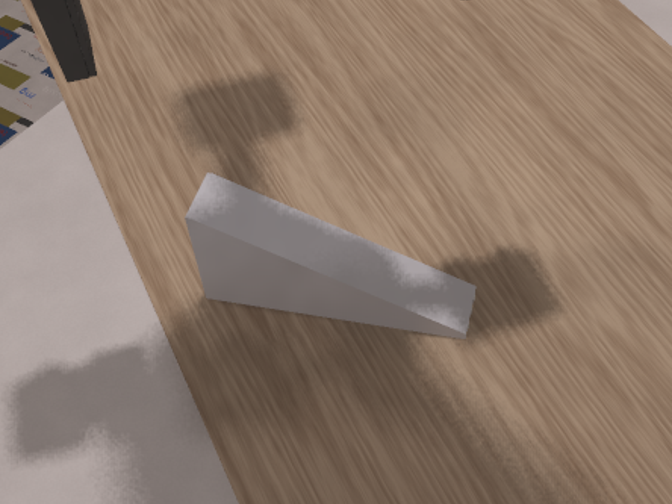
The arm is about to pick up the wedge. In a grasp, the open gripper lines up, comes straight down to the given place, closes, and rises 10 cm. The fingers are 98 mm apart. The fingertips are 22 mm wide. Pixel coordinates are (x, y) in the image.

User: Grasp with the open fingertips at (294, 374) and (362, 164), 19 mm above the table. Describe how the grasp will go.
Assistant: It's held firmly, and lifts cleanly.
